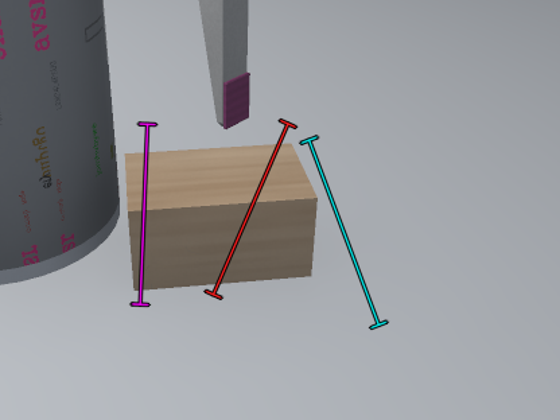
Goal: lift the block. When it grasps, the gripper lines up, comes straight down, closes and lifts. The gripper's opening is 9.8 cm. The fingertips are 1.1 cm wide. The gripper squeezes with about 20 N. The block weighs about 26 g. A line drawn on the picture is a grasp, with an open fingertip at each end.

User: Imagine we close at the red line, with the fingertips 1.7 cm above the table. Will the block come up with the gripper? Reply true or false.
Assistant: true
